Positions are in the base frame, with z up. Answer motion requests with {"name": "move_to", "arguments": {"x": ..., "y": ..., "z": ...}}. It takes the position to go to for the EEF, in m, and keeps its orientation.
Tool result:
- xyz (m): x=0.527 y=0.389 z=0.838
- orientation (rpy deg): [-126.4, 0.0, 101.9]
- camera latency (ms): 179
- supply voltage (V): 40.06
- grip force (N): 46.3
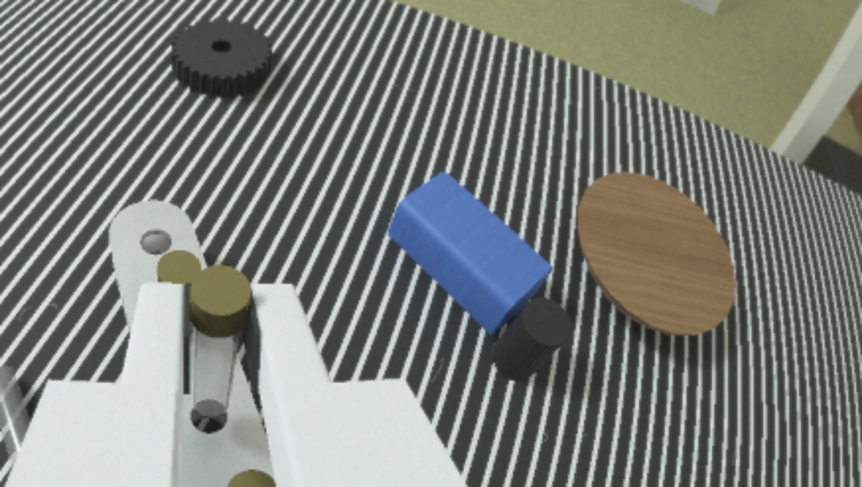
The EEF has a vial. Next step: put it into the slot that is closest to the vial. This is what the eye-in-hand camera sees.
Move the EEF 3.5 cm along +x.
{"name": "move_to", "arguments": {"x": 0.562, "y": 0.389, "z": 0.838}}
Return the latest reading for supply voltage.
40.06 V
